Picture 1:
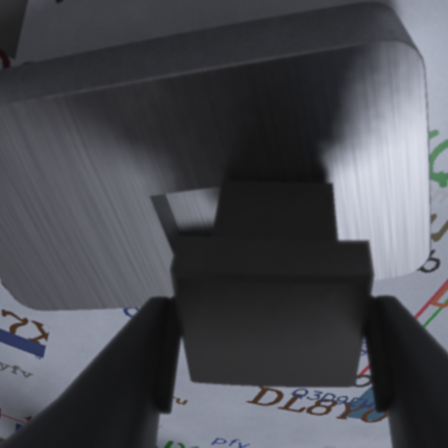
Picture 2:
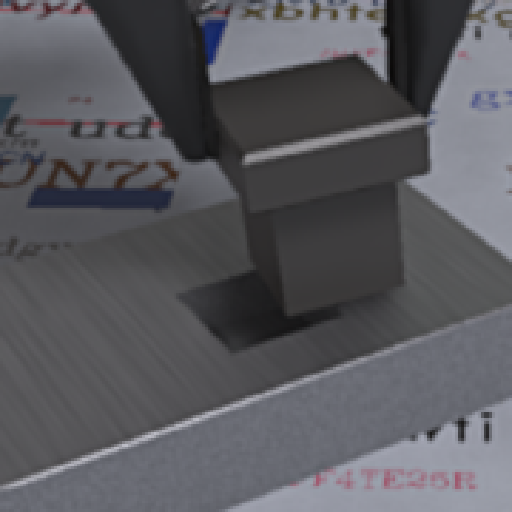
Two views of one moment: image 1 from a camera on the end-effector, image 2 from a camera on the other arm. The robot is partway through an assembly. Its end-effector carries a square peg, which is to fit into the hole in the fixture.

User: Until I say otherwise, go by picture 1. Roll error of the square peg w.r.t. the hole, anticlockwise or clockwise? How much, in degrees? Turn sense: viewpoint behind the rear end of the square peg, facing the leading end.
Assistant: Clockwise, 10°

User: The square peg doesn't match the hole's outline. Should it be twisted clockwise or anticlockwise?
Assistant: anticlockwise

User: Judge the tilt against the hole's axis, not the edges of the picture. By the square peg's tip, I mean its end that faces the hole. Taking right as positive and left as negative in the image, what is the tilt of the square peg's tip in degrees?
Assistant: 3°

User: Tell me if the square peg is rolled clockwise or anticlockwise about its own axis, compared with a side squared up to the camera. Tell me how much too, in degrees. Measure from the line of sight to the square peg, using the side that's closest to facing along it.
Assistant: Anticlockwise, 2°

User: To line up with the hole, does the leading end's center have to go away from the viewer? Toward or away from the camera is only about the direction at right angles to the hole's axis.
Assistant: Yes

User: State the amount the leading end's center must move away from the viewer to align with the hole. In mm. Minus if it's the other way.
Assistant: 4.2

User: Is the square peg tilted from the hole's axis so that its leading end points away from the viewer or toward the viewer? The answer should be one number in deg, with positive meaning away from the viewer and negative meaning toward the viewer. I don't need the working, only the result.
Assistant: 2
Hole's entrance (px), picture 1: (213, 228)
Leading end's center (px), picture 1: (277, 224)
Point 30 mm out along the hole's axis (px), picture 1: (202, 333)
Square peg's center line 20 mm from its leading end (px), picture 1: (274, 289)
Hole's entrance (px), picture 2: (259, 305)
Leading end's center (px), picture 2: (326, 272)
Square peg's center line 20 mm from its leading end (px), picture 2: (313, 171)
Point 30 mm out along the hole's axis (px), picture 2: (242, 150)
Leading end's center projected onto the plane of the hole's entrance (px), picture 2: (326, 281)
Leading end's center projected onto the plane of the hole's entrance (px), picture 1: (277, 218)

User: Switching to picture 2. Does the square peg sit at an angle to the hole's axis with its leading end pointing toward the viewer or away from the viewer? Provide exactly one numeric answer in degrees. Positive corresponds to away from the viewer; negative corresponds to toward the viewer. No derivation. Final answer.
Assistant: -1

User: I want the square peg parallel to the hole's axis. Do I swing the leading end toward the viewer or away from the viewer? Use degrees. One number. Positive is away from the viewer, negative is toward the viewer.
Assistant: 1

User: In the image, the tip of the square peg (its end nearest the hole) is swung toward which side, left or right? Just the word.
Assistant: right

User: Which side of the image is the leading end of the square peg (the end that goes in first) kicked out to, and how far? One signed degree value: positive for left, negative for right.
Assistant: -3°
